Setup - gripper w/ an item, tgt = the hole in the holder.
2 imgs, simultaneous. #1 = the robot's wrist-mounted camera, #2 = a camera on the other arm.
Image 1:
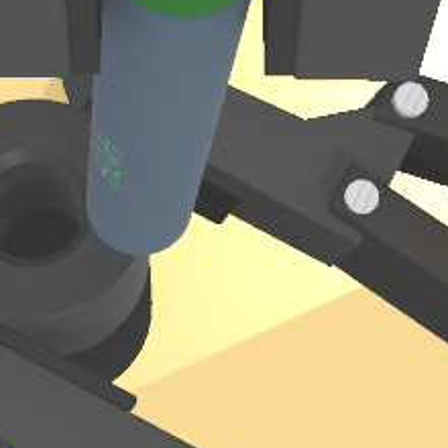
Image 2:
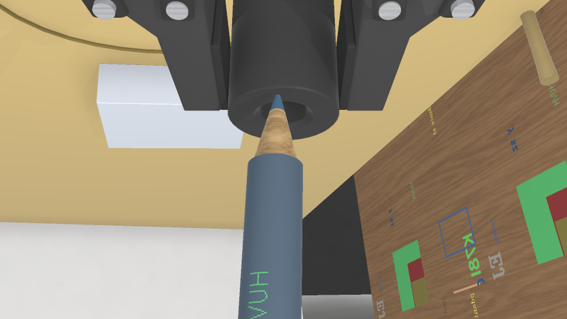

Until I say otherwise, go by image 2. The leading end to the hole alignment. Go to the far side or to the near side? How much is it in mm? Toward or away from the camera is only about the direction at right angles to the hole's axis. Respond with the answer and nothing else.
far side, 14 mm
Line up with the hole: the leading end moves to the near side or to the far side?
far side
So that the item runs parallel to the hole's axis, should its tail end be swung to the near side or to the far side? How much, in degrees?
far side, 3°
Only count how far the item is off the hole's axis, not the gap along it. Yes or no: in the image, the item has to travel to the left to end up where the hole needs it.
No
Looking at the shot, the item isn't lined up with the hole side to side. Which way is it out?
Left
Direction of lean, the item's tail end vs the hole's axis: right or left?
left
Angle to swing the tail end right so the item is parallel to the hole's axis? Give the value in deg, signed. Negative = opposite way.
2
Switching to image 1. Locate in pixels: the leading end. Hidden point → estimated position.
[132, 242]
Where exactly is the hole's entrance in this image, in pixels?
[31, 207]
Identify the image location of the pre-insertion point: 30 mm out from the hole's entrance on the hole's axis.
[10, 136]
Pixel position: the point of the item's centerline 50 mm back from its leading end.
[153, 121]
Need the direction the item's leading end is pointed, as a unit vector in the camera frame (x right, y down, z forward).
[-0.06, 0.23, 0.97]
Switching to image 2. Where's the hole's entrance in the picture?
[283, 116]
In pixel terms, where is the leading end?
[277, 95]
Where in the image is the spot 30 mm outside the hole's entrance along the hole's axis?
[283, 226]
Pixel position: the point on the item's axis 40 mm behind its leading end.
[271, 259]
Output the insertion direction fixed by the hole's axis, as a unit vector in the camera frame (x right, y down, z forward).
[0.00, -0.91, 0.41]
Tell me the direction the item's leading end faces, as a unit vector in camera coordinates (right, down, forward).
[0.03, -0.89, 0.46]
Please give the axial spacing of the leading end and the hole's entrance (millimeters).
2 mm
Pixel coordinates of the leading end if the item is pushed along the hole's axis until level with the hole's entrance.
[277, 88]
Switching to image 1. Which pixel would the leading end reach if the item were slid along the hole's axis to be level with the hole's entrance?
[133, 246]
